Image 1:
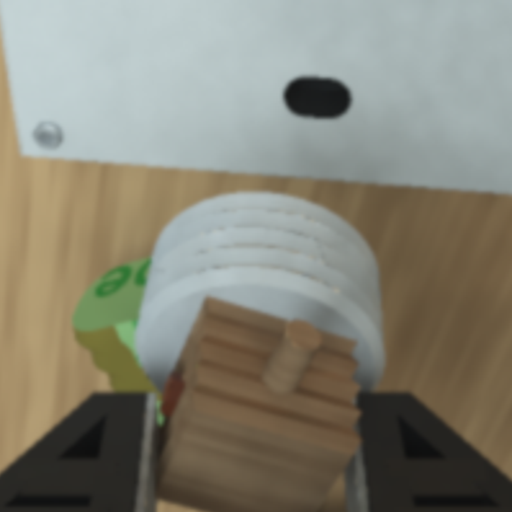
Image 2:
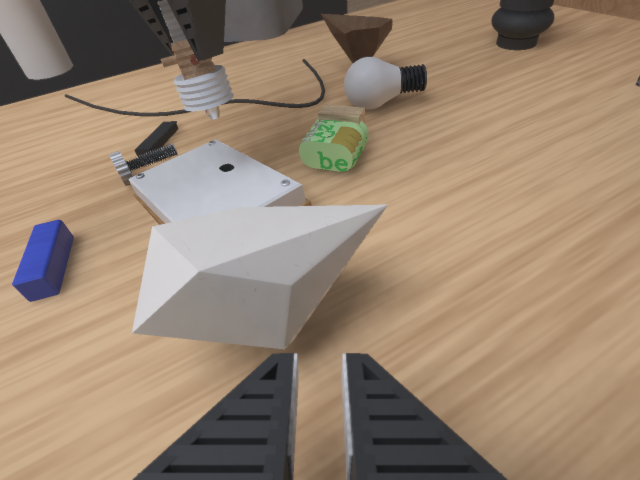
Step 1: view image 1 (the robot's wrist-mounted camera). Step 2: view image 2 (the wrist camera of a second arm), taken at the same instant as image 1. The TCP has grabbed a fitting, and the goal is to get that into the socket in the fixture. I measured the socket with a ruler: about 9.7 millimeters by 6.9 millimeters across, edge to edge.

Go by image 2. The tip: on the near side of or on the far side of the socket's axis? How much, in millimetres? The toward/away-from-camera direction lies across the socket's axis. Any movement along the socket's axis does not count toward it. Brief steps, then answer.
Image 2: tip at (214, 117), socket at (226, 167)
Image 1: tip at (268, 231), socket at (317, 98)
Let g be the gap along the axis, d the offset away from image 2's camera, and s the offset to the right in image 2
s ≈ 2.5 mm
In image 2 it looks 23.7 mm out along the axis: 0.9 g + 0.44 d = 23.7
In image 1 it looks -3.5 mm across the axis (right is positive): 0.96 d - 0.29 s = -3.5
Solving: g = 27.7 mm, d = -2.9 mm
=> 2.9 mm to the near side

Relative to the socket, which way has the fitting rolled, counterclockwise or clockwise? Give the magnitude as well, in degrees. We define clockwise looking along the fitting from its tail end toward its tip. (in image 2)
19° clockwise

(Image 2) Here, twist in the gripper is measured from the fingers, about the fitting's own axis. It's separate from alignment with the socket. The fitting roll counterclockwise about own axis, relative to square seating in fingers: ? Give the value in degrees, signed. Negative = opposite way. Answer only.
-19

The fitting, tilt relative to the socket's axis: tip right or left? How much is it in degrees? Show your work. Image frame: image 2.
Tip at (214, 117)
30 mm back along its center line: (190, 48)
If it were straight, that would be at (191, 49)
The difference has a component of 1.5 px left
At about 2.4 px/mm, that's 1.5 / 2.4 = 0.6 mm
Its tail end leans asin(0.6 / 30) = 1° that way, so its tip points right
=> 1° right

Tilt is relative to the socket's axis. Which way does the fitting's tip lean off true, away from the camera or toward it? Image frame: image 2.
Toward

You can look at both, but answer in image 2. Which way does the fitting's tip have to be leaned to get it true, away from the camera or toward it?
Away
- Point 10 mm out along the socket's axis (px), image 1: (311, 138)
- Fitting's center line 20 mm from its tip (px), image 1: (258, 363)
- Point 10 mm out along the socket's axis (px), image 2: (220, 150)
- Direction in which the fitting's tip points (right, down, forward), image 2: [0.19, 0.78, 0.59]
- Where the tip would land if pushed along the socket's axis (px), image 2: (232, 168)
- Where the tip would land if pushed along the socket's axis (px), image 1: (291, 103)

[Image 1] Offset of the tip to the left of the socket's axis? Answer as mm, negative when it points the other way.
3.5

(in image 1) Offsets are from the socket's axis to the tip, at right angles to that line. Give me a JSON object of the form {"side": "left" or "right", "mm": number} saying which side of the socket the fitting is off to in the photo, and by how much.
{"side": "left", "mm": 3.5}
